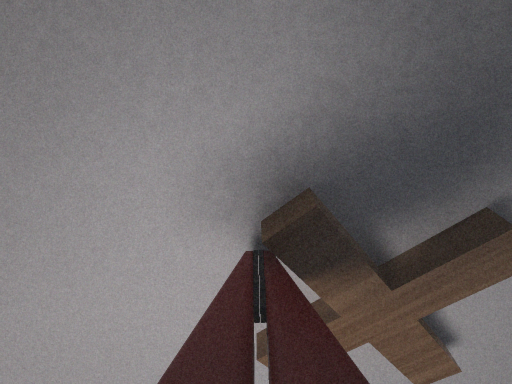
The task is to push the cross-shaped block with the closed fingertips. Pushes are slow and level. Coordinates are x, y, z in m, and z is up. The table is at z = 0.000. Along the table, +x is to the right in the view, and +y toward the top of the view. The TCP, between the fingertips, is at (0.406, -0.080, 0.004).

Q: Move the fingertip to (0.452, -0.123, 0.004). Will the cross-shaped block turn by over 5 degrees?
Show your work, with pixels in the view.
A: The push goes from (258, 256) to (347, 320).
In the view, it goes mostly right.
The center of mass is at (373, 305). Projected to the push's height, it's at (370, 299).
The push's line passes below the center of mass.
Pushing right, below the center of mass, turns it counterclockwise.
Answer: Yes.
